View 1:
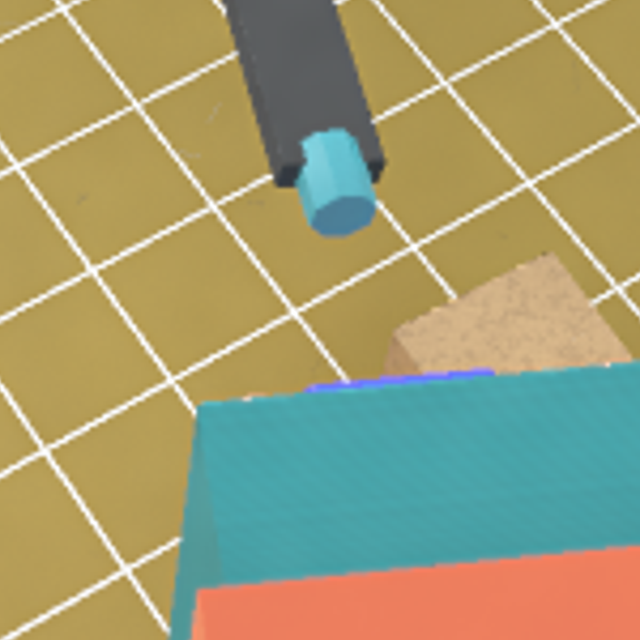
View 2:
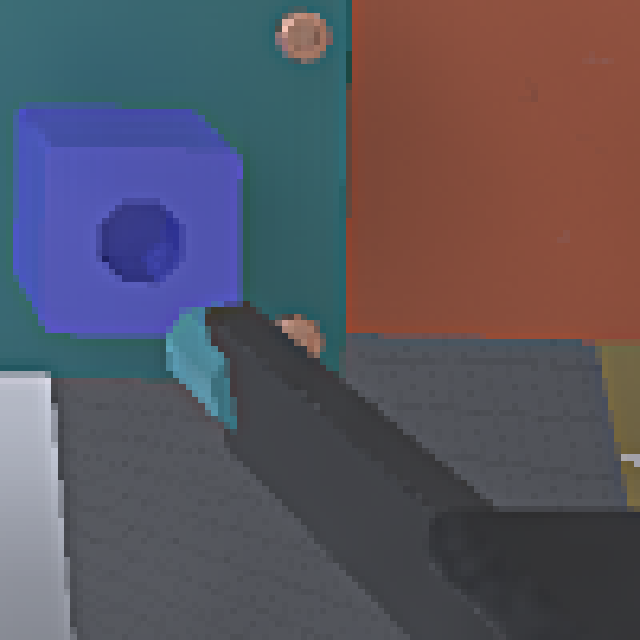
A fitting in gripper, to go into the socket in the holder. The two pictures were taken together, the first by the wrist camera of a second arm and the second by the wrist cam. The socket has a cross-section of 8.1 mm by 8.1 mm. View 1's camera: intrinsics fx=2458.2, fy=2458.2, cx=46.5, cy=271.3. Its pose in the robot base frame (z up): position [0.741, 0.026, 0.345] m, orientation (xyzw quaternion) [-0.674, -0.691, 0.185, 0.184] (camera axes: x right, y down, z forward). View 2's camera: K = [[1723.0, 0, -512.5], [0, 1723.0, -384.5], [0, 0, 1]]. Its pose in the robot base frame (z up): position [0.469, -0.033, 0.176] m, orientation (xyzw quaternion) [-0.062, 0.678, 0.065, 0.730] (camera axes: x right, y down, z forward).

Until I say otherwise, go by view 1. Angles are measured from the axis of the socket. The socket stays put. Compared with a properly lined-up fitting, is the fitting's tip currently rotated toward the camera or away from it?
The tip is rotated 4.7° toward the camera.
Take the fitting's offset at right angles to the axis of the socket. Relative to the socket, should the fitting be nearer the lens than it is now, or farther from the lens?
Farther
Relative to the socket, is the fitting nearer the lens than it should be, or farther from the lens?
Nearer
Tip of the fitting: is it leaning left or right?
Right.
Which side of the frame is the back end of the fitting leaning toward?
Left
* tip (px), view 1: (343, 216)
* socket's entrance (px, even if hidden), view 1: (388, 420)
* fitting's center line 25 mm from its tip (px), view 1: (289, 39)
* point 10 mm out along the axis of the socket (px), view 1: (371, 333)
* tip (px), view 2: (207, 346)
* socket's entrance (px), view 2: (141, 242)
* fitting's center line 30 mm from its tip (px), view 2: (403, 529)
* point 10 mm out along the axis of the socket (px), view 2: (174, 286)
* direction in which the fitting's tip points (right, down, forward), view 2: [-0.02, 0.01, 1.00]
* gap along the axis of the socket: 23.4 mm
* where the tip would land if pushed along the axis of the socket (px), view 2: (126, 234)
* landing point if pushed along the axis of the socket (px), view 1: (383, 414)
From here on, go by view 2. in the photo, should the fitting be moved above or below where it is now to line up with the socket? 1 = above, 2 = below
2
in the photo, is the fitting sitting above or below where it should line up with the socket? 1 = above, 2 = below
1
